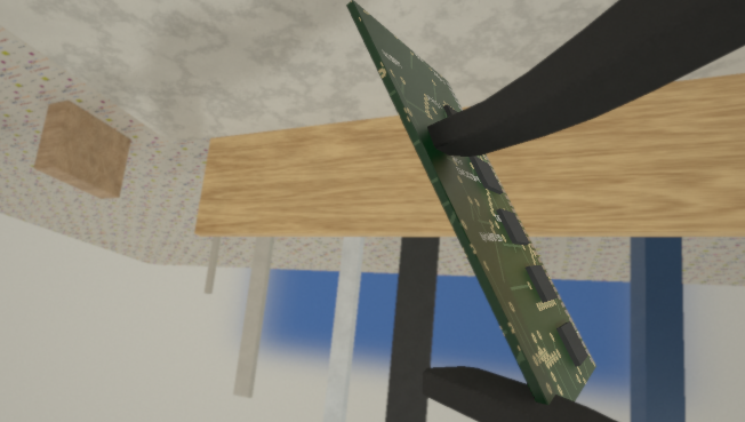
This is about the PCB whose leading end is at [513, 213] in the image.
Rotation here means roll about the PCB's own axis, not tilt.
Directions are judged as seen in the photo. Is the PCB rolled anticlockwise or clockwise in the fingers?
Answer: anticlockwise
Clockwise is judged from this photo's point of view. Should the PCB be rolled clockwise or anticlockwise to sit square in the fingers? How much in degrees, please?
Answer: 26 degrees clockwise
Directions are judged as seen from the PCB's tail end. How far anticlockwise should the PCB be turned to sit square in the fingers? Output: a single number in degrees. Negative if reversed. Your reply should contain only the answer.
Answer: -26
